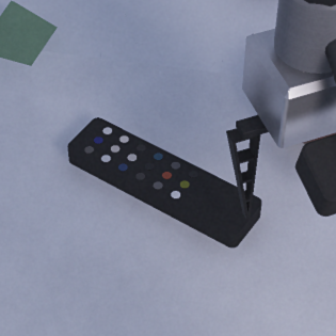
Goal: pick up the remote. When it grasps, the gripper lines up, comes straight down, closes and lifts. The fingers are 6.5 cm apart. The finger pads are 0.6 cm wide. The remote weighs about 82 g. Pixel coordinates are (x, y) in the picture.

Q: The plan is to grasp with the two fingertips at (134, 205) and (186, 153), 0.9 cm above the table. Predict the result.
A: It's held firmly, and lifts cleanly.
